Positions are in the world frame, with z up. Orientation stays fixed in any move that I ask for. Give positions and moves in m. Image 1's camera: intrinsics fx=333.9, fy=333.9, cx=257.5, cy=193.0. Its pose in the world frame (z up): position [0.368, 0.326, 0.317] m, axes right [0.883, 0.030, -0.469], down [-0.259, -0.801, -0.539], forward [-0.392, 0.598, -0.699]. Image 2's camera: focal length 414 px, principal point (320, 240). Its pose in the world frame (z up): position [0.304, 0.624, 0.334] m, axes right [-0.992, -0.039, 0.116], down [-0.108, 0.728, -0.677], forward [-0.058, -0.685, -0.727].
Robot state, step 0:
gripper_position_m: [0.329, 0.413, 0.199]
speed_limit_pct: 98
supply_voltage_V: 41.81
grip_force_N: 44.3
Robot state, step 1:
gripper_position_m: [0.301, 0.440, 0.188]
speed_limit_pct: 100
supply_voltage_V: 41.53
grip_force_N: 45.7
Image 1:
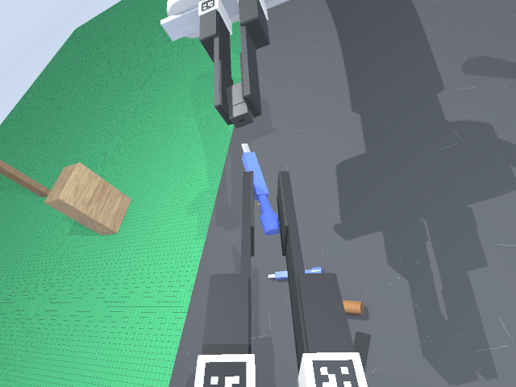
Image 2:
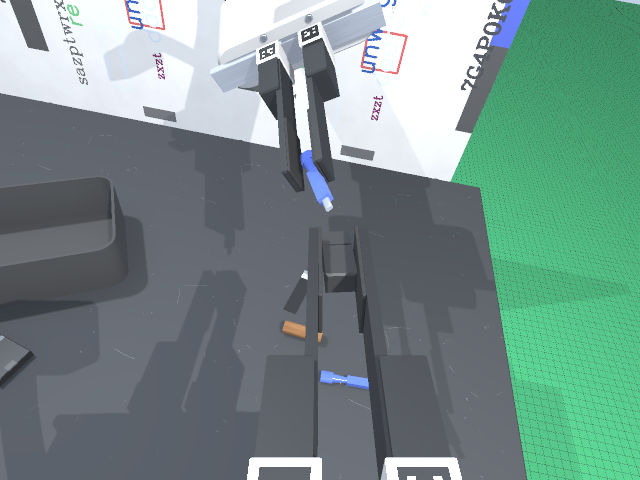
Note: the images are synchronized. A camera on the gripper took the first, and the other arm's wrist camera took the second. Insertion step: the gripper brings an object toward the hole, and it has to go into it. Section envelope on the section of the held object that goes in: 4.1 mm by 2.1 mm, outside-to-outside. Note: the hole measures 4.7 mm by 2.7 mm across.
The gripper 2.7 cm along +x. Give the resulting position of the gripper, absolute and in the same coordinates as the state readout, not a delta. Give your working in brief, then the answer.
Now at [0.301, 0.440, 0.188]
Move by [0.027, 0.000, 0.000]
x: 0.301 + 0.027 = 0.328
y: 0.440 + 0.000 = 0.440
z: 0.188 + 0.000 = 0.188
Answer: [0.328, 0.440, 0.188]
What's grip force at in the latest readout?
45.7 N
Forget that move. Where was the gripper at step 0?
[0.329, 0.413, 0.199]
